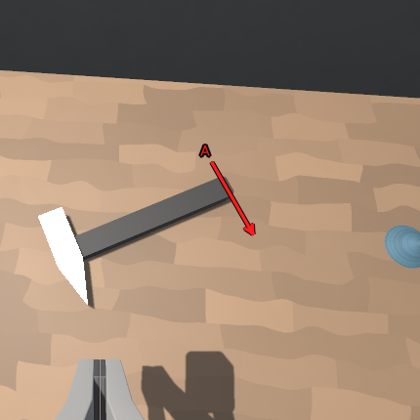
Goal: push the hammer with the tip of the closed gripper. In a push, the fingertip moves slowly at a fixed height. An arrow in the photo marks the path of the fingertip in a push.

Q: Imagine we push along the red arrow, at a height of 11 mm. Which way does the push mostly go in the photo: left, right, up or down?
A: down

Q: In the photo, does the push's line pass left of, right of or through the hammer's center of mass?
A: Right of it

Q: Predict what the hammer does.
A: It slides, and turns clockwise by about 25° (seen from above).
